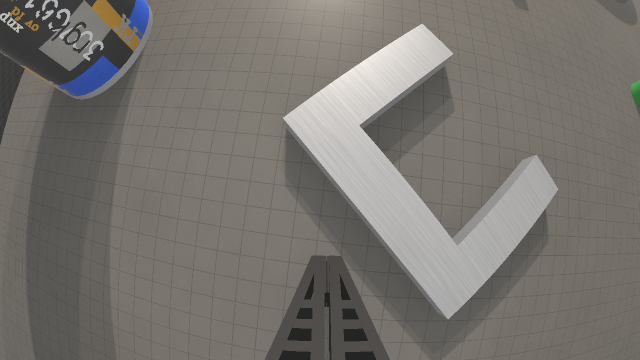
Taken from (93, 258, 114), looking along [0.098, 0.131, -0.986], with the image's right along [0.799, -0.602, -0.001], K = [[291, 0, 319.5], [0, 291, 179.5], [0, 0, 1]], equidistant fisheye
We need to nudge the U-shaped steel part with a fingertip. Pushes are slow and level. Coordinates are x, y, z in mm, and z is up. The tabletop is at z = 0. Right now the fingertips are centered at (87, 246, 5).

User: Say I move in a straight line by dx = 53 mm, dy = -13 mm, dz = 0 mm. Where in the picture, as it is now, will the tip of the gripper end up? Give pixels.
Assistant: (451, 203)

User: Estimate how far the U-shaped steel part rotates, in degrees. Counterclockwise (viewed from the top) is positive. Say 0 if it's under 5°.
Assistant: 25

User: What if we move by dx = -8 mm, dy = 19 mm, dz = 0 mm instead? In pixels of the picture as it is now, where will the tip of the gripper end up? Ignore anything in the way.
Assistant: (278, 233)

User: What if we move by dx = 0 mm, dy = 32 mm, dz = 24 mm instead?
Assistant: (263, 185)
